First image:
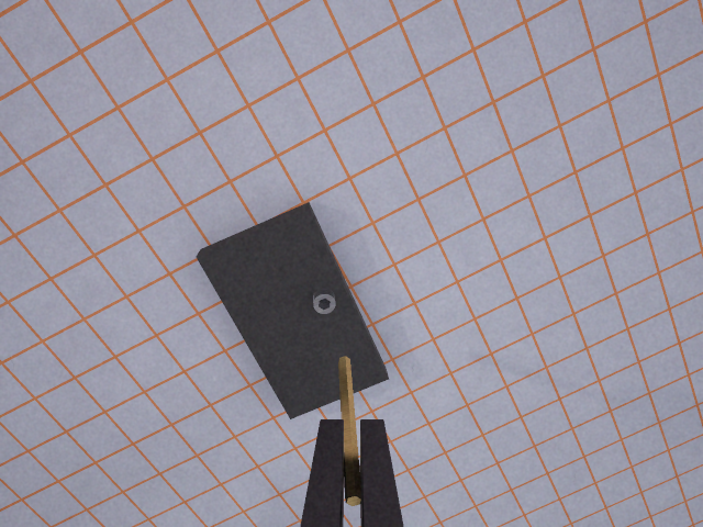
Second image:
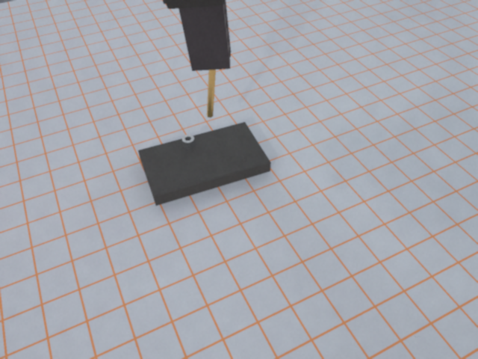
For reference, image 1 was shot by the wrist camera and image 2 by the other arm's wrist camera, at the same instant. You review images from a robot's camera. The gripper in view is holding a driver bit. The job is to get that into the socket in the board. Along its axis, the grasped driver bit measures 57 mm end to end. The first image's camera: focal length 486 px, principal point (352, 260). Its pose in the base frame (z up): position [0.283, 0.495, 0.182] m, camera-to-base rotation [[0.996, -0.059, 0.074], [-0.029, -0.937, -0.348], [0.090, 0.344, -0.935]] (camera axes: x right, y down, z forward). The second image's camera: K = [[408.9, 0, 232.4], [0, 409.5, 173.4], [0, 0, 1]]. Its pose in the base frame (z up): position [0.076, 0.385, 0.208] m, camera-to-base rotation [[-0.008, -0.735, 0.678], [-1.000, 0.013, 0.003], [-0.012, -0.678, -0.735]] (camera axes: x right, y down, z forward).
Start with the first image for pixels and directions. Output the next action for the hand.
Swing the driver bit's rear end 2° to the right and 5° toward the viewer, pivoting on its tip. Twist it 3° anticlockwise, as seen from its rear end. Move the driver bit 5 mm to the left and 16 mm toward the viewer. Then push it straight in.
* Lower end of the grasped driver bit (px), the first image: (344, 360)
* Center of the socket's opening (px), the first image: (324, 304)
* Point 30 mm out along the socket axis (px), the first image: (328, 344)
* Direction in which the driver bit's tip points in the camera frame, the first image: [-0.06, -0.43, 0.90]
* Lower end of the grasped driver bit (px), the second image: (209, 115)
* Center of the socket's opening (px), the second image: (188, 138)
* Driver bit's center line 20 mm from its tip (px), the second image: (211, 92)
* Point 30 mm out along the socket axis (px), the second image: (183, 103)
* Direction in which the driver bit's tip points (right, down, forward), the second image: [-0.08, 0.65, 0.76]
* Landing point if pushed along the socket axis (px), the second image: (210, 132)
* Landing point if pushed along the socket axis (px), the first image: (341, 339)
